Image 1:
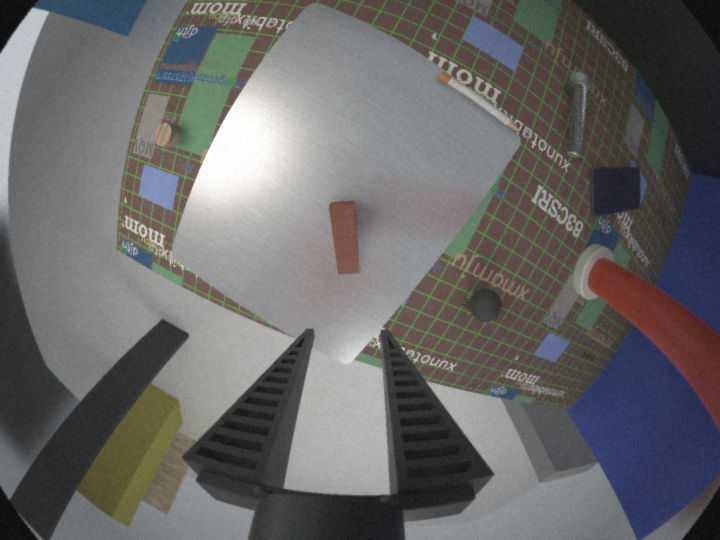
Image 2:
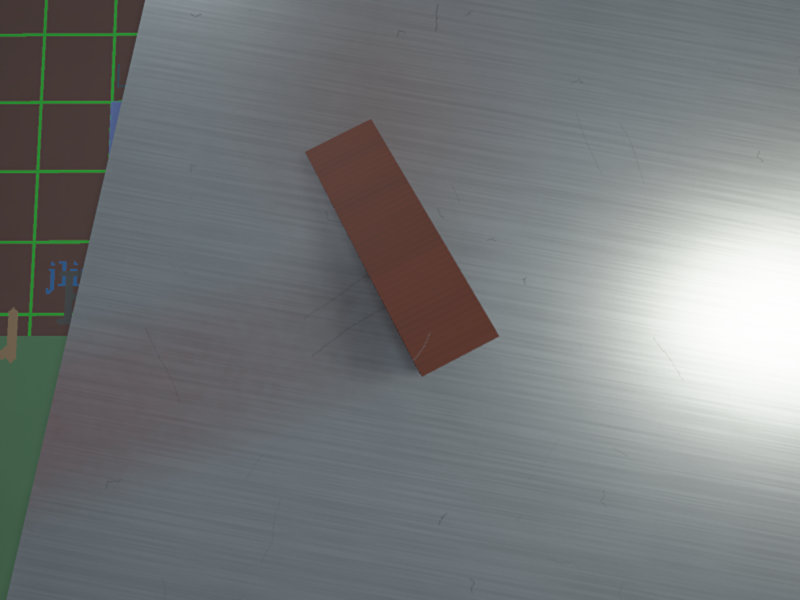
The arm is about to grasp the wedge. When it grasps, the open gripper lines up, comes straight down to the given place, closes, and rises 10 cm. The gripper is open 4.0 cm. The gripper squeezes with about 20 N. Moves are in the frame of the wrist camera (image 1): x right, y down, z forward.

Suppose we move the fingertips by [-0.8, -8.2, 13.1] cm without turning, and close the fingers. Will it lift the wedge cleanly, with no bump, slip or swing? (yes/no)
yes

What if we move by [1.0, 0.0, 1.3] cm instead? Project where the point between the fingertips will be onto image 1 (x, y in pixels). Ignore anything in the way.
[363, 328]

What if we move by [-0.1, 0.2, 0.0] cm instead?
[345, 336]

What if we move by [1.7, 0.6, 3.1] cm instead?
[372, 331]

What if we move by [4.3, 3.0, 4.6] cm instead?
[404, 354]
